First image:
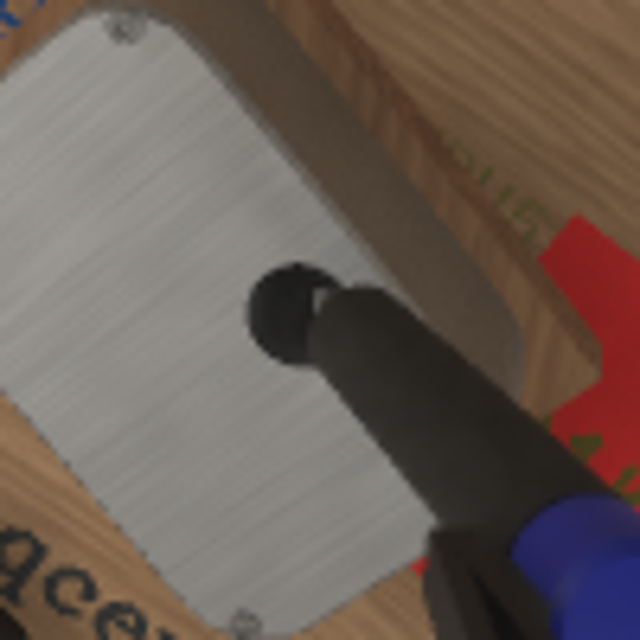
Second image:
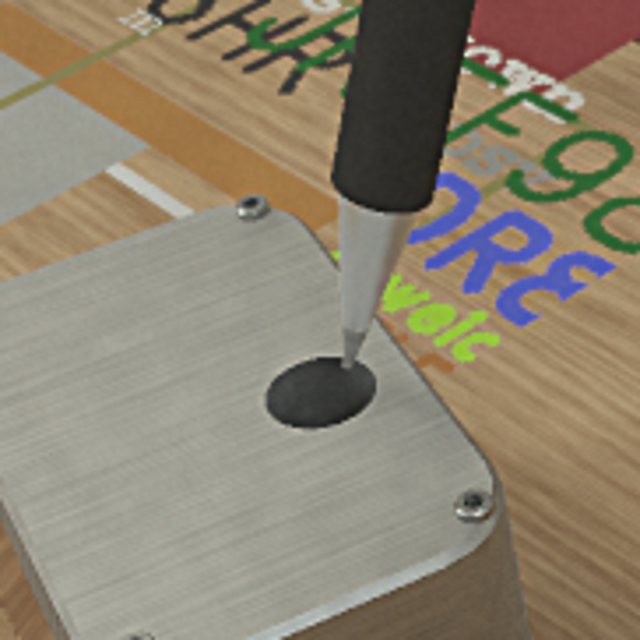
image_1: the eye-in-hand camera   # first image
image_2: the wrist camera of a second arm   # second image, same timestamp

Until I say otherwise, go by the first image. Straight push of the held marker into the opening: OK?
Not yet. Tilt the held marker's back end 13° to the left and 15° away from the viewer, pivoting on its leading end. Move the held marker 1 mm to the left and 4 mm away from the viewer. Then slide it straight in.
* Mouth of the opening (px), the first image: [300, 316]
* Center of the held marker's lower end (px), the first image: [320, 296]
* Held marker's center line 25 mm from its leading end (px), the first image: [359, 337]
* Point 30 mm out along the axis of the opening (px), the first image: [259, 405]
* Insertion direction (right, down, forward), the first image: [0.31, -0.47, 0.82]
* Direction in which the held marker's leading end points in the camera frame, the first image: [0.01, -0.34, 0.94]
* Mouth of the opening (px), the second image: [321, 392]
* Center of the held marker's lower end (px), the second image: [347, 366]
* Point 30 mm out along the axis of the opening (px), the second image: [267, 185]
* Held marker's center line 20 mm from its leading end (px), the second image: [374, 227]
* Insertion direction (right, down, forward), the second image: [0.06, 0.70, 0.71]
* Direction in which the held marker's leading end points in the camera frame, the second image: [-0.27, 0.74, 0.61]
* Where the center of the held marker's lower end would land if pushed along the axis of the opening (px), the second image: [349, 376]
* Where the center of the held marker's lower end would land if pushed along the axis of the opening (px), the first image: [321, 292]
